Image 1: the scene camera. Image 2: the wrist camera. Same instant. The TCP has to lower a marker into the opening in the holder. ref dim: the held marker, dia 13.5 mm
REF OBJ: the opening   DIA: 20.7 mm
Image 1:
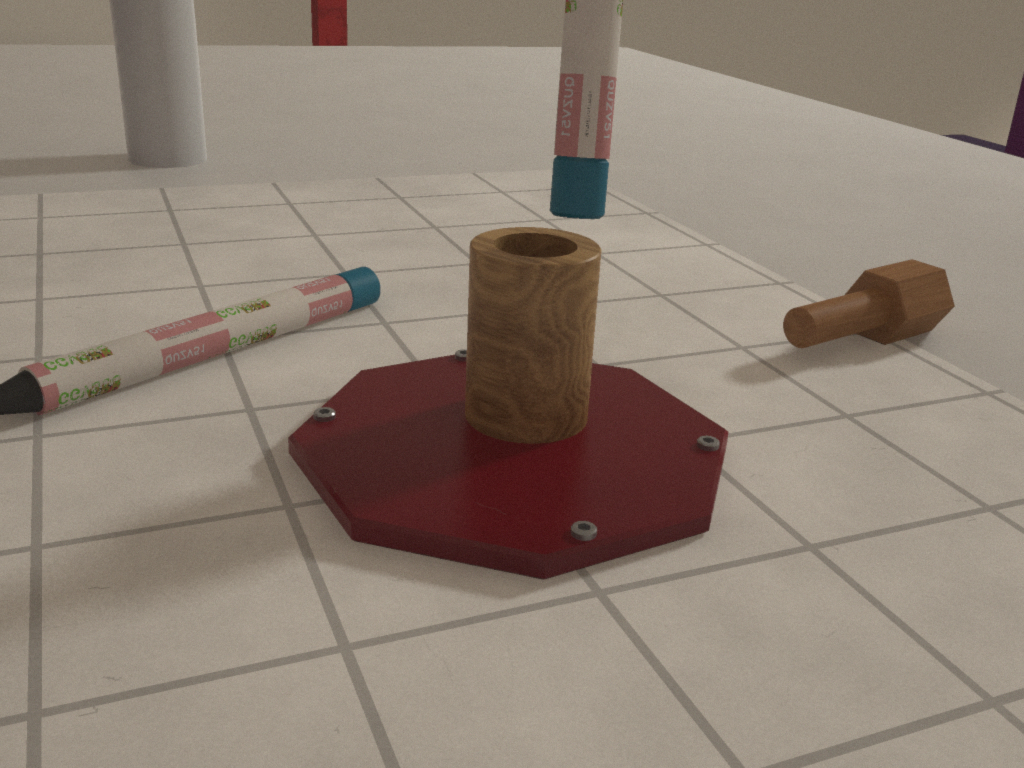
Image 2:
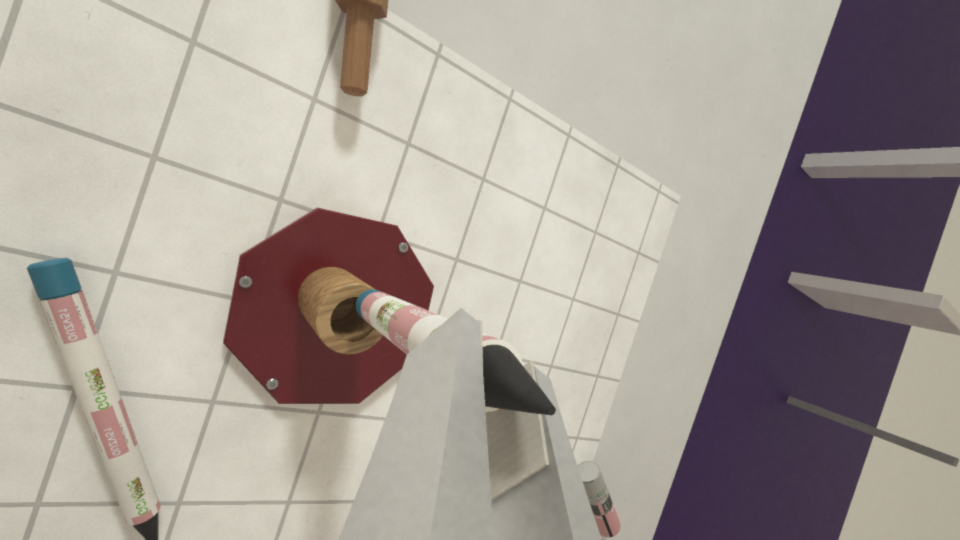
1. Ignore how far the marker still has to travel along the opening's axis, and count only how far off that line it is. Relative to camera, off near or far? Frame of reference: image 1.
Far
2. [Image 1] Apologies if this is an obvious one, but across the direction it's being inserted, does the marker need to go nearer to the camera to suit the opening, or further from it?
nearer
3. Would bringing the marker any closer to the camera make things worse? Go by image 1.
No
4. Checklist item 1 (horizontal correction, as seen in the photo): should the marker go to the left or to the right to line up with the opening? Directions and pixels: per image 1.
Left
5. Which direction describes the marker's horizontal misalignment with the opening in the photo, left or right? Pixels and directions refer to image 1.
Right
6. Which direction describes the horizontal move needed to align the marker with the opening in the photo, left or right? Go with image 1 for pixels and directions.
Left
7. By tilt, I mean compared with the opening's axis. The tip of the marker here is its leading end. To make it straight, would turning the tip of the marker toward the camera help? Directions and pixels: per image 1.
No
